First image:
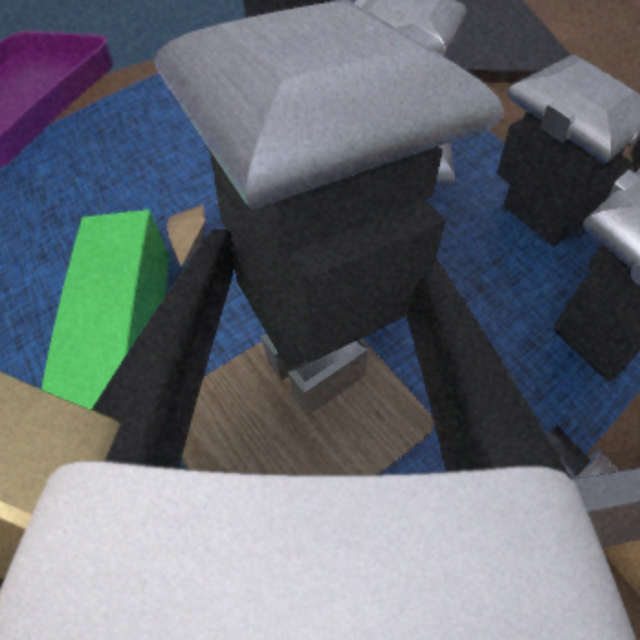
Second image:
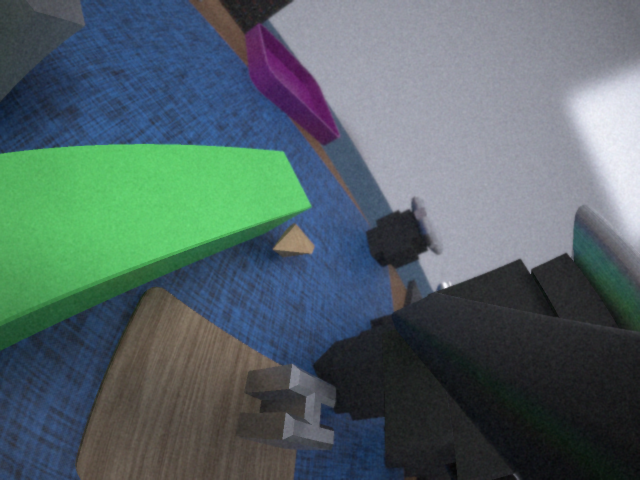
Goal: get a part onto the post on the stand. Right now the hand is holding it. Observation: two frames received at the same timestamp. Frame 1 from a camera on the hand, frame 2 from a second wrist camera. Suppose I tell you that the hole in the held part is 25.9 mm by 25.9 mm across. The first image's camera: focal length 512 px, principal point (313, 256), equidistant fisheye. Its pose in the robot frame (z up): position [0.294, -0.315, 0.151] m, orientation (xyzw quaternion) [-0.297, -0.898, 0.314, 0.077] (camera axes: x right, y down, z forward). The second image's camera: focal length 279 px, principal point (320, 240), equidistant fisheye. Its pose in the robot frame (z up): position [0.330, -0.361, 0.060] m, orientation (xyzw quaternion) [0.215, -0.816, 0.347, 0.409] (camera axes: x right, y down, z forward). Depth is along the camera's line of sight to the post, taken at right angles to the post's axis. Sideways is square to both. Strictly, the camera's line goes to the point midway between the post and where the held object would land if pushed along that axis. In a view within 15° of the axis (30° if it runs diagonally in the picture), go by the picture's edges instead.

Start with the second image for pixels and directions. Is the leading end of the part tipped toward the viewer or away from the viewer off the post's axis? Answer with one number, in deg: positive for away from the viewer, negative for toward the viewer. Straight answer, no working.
-5
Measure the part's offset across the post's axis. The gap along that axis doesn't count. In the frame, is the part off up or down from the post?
down
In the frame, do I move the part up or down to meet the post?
up
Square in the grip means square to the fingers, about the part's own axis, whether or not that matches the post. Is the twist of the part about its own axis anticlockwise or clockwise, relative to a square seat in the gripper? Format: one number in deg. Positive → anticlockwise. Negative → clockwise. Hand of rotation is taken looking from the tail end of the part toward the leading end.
29
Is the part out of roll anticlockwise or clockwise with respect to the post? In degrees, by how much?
7 deg clockwise
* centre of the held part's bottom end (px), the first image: (314, 296)
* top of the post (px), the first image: (313, 339)
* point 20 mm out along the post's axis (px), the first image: (309, 307)
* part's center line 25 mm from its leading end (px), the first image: (314, 232)
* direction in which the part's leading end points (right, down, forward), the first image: [-0.01, 0.67, 0.74]
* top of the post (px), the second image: (317, 409)
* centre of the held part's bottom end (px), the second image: (402, 406)
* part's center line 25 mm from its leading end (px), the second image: (490, 383)
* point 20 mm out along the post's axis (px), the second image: (372, 402)
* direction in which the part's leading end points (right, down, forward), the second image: [-0.87, 0.35, 0.35]
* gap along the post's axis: 29.6 mm
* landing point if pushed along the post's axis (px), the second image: (316, 417)
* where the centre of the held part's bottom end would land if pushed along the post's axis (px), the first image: (318, 346)
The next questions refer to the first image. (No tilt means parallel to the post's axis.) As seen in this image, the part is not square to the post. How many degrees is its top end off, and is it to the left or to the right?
3 degrees, to the right
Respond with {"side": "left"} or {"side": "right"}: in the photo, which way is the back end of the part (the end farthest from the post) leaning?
{"side": "right"}
